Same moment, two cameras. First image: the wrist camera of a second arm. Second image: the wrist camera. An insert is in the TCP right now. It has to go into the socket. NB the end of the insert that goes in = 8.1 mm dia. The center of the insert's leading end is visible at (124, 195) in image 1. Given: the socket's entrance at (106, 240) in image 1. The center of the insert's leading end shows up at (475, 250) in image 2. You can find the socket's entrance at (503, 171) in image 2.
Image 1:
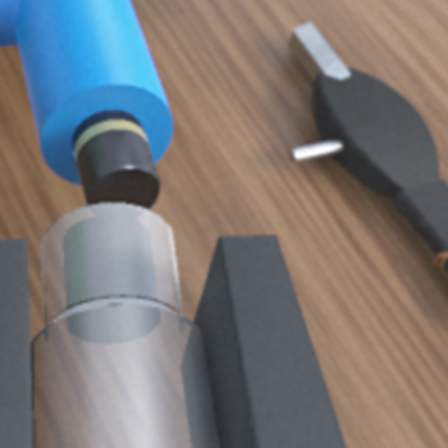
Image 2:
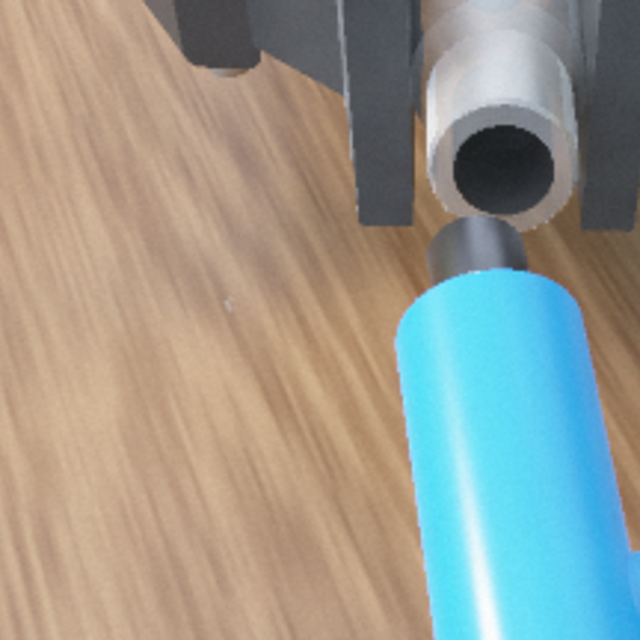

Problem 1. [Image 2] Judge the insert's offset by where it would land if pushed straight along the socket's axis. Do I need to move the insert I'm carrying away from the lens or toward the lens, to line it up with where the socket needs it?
I need to move it toward the lens.
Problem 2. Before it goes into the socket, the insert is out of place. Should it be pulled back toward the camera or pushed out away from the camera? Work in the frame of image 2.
Pulled back
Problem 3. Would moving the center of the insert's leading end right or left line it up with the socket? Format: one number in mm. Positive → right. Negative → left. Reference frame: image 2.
2.6
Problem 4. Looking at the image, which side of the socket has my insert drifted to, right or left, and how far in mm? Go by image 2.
Left, 2.6 mm
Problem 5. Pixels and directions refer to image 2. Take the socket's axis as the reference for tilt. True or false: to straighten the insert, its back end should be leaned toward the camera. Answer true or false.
true
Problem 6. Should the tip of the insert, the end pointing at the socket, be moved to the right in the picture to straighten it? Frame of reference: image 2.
Yes
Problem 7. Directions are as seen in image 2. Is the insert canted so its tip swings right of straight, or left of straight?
Left
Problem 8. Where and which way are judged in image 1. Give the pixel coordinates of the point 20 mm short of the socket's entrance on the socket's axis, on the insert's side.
(93, 89)
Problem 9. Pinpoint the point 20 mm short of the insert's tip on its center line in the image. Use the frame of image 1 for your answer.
(89, 77)
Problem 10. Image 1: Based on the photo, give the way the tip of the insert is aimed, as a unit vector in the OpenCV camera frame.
[0.19, 0.72, -0.66]
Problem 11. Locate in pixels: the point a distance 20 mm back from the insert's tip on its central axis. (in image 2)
(509, 452)
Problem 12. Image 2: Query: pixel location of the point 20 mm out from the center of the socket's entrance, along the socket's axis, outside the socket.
(512, 336)
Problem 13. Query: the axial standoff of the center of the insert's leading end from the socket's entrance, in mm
7.2
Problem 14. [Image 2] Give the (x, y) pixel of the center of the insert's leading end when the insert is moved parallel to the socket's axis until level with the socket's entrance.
(473, 195)
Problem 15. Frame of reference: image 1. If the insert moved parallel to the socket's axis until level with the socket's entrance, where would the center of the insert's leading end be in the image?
(130, 253)
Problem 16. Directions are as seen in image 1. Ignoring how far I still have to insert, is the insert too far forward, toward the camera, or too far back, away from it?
It's too far back.
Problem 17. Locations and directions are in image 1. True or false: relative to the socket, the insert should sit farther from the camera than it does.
False
